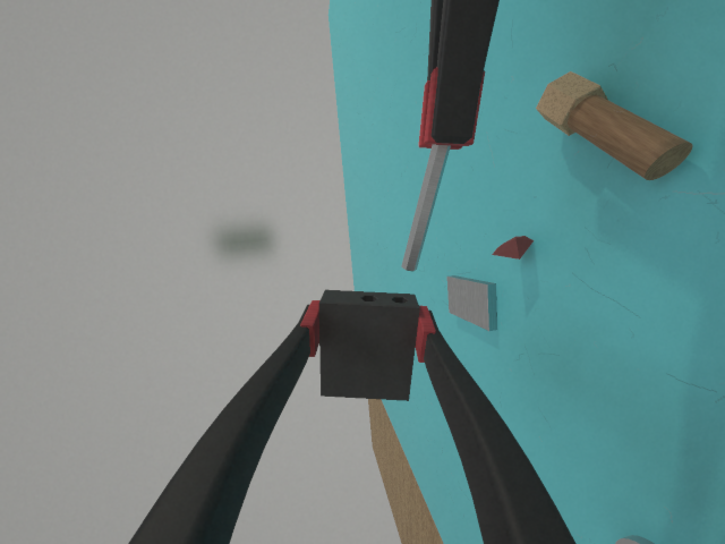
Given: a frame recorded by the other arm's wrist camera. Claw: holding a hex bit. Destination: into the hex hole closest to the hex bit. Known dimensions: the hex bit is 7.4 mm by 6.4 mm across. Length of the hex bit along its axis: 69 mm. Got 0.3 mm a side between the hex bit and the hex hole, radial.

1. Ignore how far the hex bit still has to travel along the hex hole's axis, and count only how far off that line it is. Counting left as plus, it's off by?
-3 mm

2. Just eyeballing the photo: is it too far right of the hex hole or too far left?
It's too far right.

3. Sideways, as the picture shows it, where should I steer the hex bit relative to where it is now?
Further left

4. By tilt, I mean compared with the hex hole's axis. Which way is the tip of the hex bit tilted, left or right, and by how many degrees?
Left, 9 degrees

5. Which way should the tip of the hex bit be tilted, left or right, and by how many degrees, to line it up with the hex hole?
Right, 9 degrees
